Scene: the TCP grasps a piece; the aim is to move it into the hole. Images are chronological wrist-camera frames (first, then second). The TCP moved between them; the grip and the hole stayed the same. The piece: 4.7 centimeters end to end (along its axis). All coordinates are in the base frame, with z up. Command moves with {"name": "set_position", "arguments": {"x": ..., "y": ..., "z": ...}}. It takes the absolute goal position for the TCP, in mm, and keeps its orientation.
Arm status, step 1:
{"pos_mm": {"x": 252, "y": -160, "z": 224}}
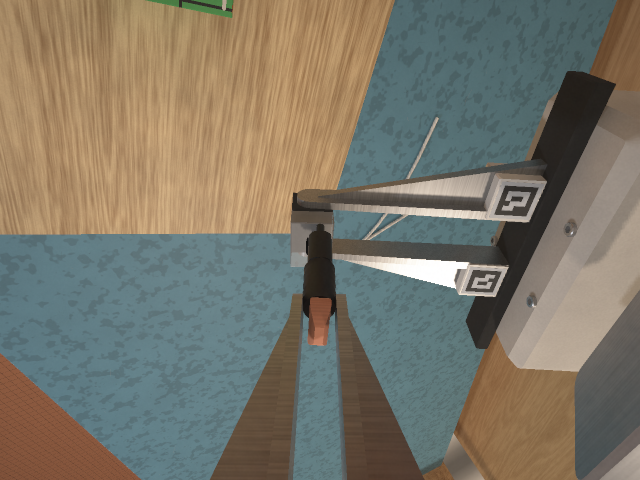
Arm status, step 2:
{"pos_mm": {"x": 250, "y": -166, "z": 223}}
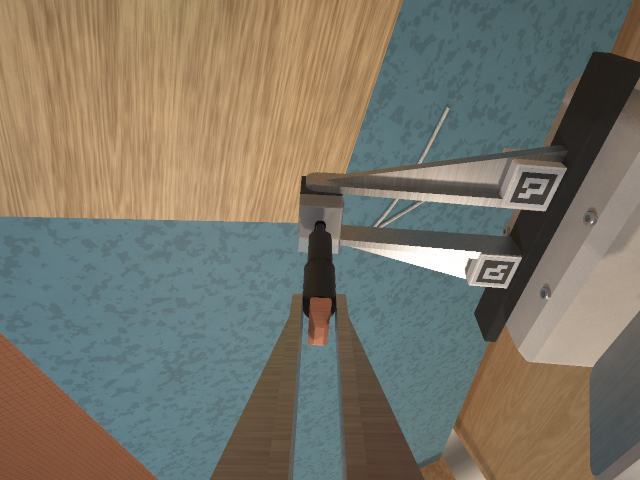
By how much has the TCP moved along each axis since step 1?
{"x": -2, "y": -6, "z": -1}
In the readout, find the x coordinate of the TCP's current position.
250 mm
